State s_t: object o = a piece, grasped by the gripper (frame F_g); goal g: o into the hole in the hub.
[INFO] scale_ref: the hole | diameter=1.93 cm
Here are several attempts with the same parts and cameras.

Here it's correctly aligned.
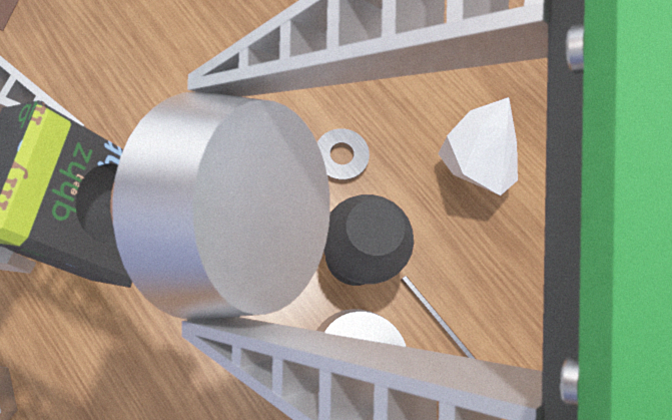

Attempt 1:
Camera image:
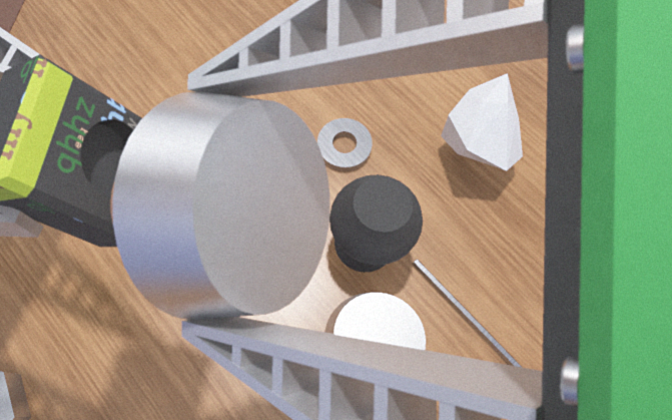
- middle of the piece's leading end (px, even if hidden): [138, 204]
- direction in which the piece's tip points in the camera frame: [-0.73, -0.01, 0.68]

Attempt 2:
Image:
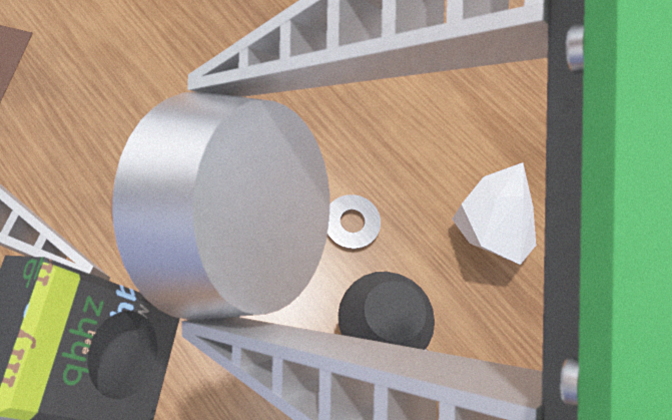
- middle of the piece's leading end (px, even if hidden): [138, 204]
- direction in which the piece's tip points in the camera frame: [-0.73, -0.01, 0.68]

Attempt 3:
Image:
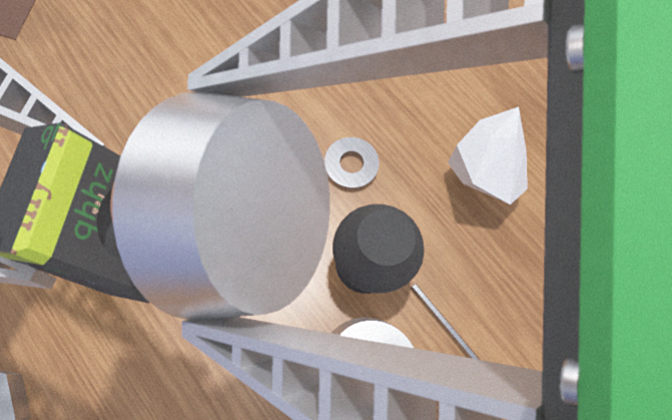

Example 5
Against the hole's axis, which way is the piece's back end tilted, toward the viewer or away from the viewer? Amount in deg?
away, 1 deg
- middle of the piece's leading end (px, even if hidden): [138, 204]
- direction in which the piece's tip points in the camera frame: [-0.73, -0.01, 0.68]

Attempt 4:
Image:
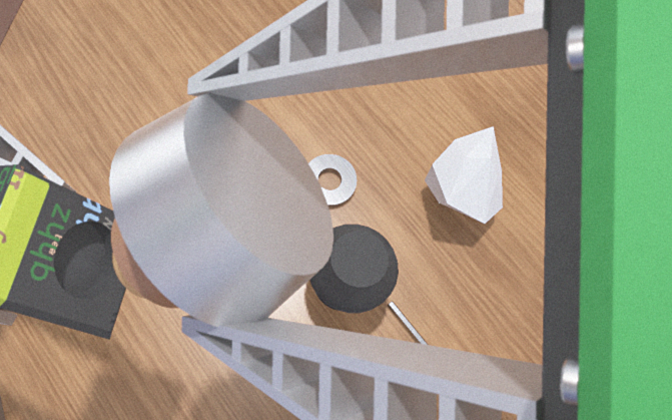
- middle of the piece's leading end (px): [141, 266]
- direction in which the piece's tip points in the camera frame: [-0.68, 0.49, 0.55]
